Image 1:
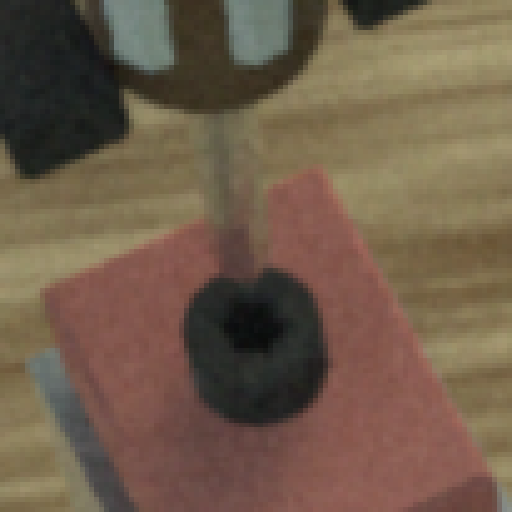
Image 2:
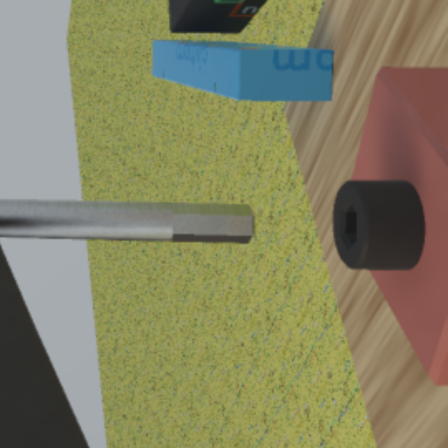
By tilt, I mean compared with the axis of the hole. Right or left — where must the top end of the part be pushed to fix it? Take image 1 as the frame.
It must be pushed to the left.
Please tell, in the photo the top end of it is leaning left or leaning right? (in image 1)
right
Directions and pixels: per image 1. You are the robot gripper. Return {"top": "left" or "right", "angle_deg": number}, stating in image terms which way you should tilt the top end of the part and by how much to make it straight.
{"top": "left", "angle_deg": 2}
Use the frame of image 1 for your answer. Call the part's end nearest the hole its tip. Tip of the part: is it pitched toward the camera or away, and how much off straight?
Away, 3°
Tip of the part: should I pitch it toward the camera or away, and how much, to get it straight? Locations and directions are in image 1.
Toward, 3°
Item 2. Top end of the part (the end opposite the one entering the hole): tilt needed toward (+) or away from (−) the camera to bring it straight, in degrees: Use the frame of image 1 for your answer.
-3°
